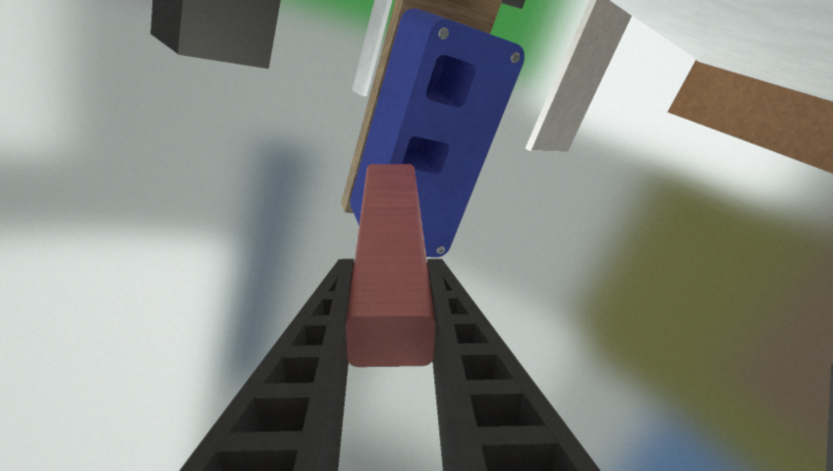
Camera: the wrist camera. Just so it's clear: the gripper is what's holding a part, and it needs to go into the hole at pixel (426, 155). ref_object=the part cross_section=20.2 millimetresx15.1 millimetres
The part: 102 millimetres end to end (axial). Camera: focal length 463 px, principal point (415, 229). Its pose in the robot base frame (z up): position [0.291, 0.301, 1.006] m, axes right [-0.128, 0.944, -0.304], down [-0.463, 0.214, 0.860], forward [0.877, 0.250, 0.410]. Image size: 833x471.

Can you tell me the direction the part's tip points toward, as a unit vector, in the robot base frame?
[1.00, 0.08, -0.02]
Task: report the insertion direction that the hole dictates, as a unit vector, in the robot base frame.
[0.98, -0.19, 0.00]
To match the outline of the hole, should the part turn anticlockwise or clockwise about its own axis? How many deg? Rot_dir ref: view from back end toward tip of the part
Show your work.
Across its tip, its midline runs from (367, 180) to (414, 181)
Matched to the hole, that would run from (367, 174) to (413, 187)
So it's rolled about 16° anticlockwise
So: 16° clockwise
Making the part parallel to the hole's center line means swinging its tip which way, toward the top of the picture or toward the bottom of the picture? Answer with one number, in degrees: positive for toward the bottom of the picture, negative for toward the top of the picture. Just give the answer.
-4
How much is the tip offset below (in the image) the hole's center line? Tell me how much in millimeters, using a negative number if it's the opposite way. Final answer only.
3.6
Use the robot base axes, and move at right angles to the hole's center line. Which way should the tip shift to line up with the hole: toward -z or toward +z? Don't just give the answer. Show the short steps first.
Move to the right ≈ 20.6 mm, along [0.18, 0.93, -0.32]
Move toward the bottom of the picture ≈ -3.6 mm, along [0.06, 0.31, 0.95]
z: 20.6 × -0.32 + -3.6 × 0.95 = -10.0 mm
So: -z
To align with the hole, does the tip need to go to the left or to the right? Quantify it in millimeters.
20.6 mm right
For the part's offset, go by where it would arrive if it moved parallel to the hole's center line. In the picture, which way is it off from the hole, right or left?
left
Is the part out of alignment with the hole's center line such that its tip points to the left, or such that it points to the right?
Right
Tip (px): (390, 181)
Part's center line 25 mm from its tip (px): (390, 205)
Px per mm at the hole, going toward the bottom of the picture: 2.0
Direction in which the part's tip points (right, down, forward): [-0.05, -0.46, 0.89]
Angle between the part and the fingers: 0°
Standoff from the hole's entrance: 13.8 mm
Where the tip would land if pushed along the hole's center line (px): (382, 168)
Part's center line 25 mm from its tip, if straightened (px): (408, 207)
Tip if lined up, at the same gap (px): (436, 167)
